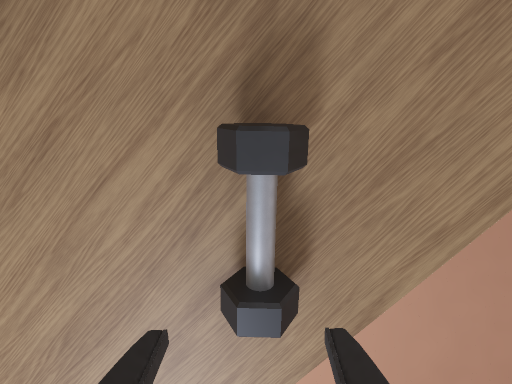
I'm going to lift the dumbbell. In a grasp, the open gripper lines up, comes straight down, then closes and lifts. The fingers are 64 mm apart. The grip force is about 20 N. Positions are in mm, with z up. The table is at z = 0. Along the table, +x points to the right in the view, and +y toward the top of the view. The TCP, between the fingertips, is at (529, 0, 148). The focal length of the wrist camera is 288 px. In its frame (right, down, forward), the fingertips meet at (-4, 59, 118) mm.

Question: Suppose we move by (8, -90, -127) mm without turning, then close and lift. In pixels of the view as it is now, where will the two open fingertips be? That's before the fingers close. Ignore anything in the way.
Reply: (229, 313) and (298, 312)

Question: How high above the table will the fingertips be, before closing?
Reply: 21 mm

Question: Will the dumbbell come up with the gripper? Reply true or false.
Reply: false

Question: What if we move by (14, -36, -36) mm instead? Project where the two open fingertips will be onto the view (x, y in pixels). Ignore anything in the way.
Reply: (217, 342) and (331, 341)

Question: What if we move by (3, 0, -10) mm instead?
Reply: (182, 319) and (327, 318)
